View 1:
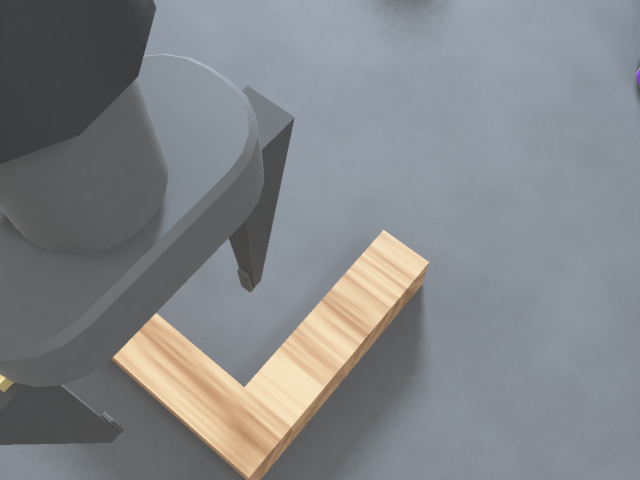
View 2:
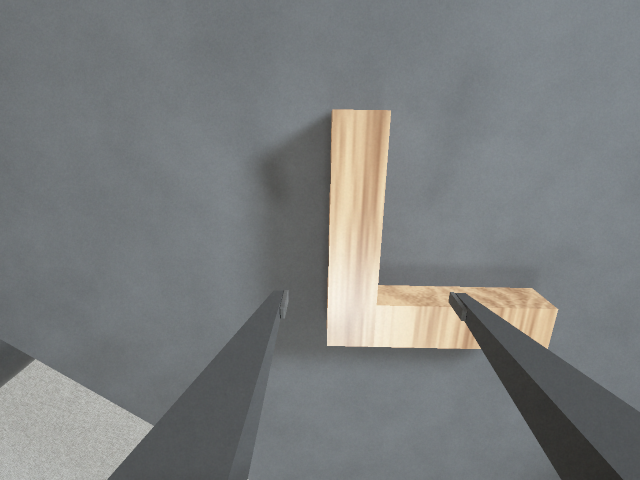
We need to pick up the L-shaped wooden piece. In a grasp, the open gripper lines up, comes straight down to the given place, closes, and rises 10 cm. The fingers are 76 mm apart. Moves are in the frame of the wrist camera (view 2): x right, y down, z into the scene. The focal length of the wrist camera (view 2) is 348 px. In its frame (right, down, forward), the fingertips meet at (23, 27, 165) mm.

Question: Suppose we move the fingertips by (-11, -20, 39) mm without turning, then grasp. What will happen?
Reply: It's held firmly, and lifts cleanly.

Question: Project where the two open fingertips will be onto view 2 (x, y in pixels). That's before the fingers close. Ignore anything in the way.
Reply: (276, 250) and (405, 252)

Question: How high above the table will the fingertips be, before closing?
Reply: 12 mm

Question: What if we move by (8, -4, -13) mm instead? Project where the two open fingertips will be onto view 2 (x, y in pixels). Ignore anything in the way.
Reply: (305, 290) and (478, 292)

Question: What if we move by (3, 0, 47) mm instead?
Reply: (300, 282) and (424, 284)
